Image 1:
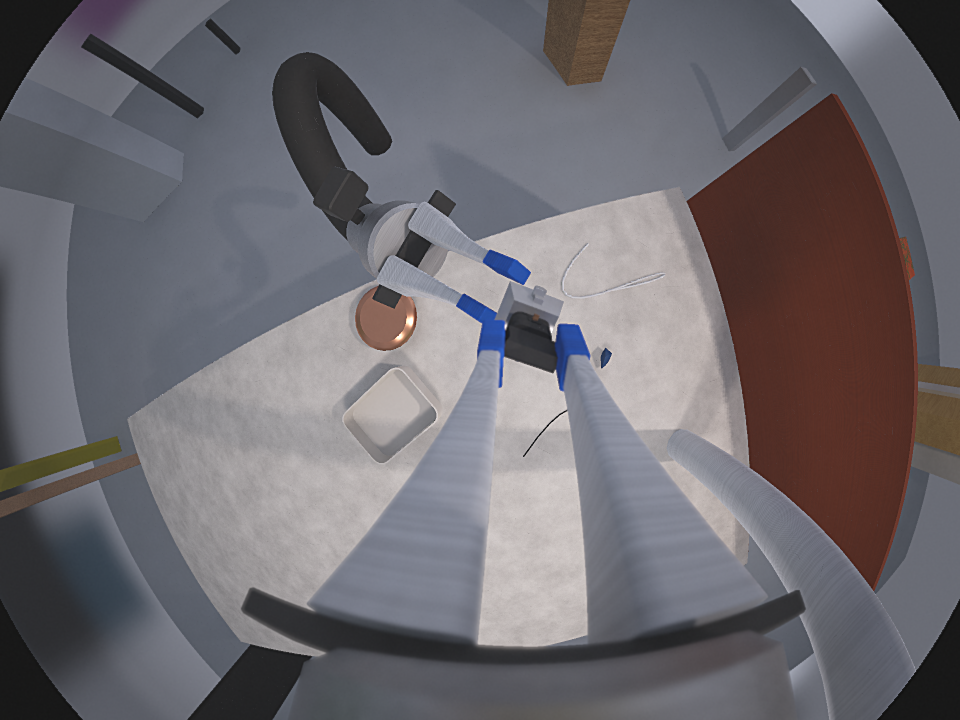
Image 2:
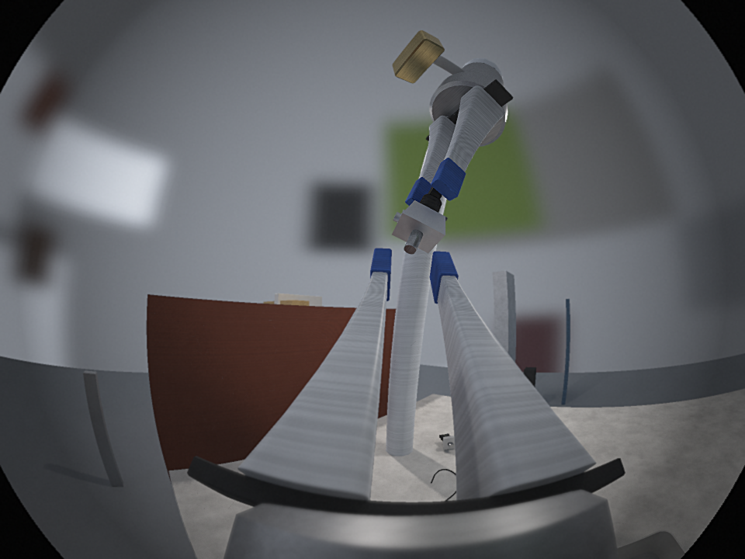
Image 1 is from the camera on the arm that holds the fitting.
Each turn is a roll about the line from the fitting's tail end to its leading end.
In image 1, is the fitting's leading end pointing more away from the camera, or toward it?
away

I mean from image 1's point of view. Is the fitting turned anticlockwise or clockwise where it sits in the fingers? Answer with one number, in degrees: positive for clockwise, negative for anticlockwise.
18
